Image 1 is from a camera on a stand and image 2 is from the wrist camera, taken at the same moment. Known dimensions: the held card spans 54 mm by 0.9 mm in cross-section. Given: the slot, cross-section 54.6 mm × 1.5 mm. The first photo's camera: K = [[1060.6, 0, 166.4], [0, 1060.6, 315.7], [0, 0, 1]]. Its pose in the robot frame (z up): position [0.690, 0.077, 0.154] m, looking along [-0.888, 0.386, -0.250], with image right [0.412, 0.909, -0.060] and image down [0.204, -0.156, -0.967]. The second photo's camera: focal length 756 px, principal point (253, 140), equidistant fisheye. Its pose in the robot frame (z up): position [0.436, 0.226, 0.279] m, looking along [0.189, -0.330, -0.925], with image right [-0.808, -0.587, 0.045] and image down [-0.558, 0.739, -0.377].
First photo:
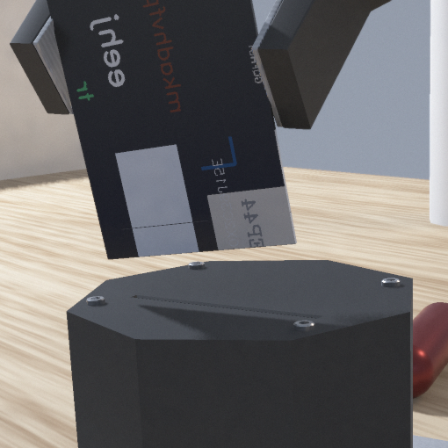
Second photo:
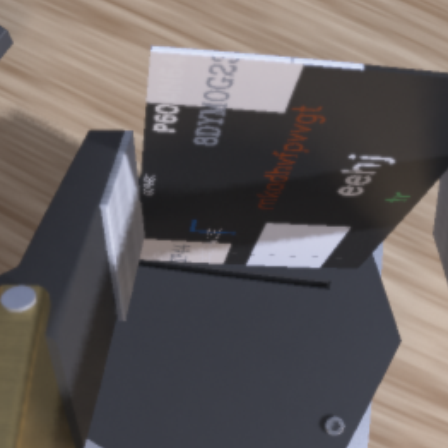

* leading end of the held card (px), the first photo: (197, 252)
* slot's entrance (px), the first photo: (221, 306)
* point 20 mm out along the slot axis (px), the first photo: (217, 226)
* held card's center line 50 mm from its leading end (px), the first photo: (155, 50)
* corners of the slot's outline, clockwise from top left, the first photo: (136, 297), (139, 295), (316, 315), (313, 317)
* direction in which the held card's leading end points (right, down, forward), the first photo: [0.21, 0.94, 0.27]
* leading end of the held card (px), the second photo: (248, 263)
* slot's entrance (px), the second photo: (222, 272)
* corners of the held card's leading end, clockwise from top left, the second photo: (141, 256), (352, 265), (352, 268), (140, 259)
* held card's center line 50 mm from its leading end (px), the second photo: (293, 174)
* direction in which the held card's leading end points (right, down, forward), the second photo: [-0.16, 0.46, 0.87]
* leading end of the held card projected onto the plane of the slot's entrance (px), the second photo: (246, 275)
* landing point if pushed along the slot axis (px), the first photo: (200, 303)
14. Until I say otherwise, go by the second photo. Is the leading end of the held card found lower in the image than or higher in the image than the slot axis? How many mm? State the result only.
lower, 0.5 mm
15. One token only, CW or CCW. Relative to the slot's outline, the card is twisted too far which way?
CCW
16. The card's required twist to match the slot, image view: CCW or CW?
CW
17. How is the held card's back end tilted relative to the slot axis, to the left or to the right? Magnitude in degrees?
right, 7 degrees
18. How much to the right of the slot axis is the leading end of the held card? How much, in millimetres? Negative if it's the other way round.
6.3
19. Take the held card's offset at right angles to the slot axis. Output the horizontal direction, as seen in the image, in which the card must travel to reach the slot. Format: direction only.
left
